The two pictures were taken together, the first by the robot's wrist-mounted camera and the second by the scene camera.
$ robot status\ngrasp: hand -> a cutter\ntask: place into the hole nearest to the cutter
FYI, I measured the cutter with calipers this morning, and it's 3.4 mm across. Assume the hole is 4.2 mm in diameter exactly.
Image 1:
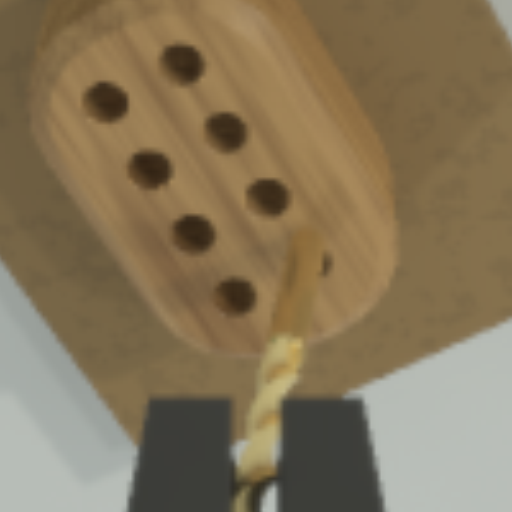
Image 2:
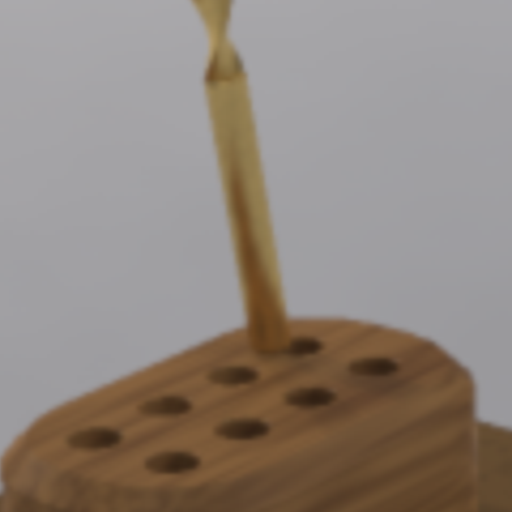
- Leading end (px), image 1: [307, 244]
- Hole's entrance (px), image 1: [308, 262]
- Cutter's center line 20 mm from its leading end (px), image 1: [288, 333]
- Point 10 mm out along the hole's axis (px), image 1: [310, 322]
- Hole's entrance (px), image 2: [298, 345]
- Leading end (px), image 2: [271, 345]
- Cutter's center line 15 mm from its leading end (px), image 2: [242, 180]
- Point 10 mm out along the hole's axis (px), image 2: [294, 227]
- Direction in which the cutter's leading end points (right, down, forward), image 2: [0.12, 0.90, 0.42]
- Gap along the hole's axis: 0.4 mm
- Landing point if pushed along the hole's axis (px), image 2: [271, 350]
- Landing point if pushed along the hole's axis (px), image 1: [307, 241]

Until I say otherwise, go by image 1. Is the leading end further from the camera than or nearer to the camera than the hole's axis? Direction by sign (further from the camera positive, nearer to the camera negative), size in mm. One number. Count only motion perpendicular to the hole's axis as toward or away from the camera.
-2.3

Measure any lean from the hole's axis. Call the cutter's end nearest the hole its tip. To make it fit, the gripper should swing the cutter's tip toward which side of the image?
Left

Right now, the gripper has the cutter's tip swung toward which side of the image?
Right

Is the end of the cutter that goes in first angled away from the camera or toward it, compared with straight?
away

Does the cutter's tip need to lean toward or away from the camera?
It needs to lean toward the camera.
